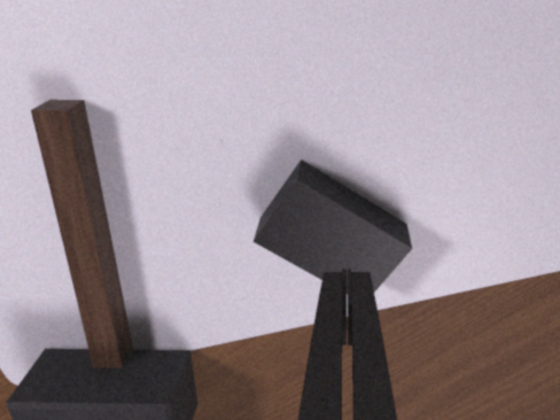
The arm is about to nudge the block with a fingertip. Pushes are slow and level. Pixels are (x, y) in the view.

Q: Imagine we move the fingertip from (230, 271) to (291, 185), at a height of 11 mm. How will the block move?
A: It slides, and turns clockwise by about 40° (seen from above).

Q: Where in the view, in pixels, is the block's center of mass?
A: (333, 232)

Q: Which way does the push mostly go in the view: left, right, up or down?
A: up
